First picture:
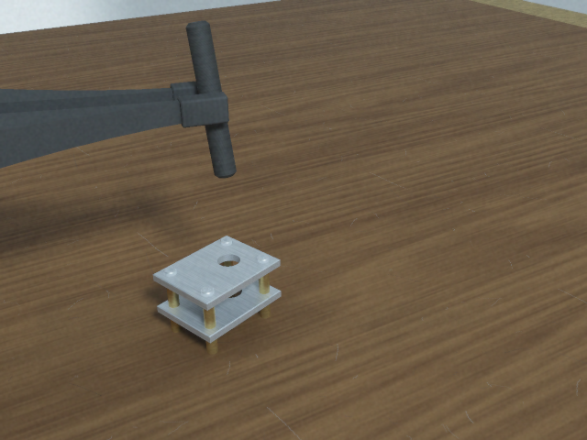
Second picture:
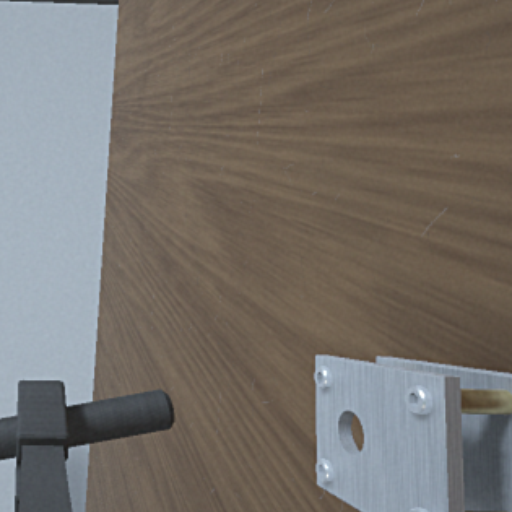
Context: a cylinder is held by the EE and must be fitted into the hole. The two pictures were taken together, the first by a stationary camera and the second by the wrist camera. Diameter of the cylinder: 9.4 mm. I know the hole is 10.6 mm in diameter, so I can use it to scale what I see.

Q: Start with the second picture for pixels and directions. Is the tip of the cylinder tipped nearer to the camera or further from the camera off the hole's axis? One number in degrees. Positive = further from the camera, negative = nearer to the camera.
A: -4
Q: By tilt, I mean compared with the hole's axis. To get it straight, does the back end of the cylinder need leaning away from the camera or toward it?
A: Toward the camera
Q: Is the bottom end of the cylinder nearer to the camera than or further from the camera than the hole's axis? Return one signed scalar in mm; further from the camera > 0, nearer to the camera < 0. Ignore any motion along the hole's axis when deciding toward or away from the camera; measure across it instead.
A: -4.6
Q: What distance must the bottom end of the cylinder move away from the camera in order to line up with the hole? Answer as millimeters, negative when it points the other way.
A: 4.6
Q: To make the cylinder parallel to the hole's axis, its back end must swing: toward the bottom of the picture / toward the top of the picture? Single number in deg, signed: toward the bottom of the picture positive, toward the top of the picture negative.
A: -11
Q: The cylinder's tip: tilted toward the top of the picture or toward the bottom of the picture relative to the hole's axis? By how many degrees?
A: up, 11°
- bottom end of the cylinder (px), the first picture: (226, 175)
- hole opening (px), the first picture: (228, 260)
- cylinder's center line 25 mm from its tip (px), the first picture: (214, 117)
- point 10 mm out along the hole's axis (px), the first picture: (227, 241)
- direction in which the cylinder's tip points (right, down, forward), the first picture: [0.15, 0.93, 0.33]
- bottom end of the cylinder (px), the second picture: (170, 408)
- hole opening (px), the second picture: (350, 432)
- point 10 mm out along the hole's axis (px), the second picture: (310, 432)
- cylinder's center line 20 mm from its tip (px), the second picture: (87, 423)
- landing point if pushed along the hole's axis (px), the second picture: (358, 411)
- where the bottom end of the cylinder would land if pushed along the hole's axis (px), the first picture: (232, 267)
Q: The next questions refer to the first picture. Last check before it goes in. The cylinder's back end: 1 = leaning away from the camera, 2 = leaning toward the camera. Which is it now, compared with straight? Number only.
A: 1
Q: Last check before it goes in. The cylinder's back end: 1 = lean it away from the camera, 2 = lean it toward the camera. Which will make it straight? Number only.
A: 2
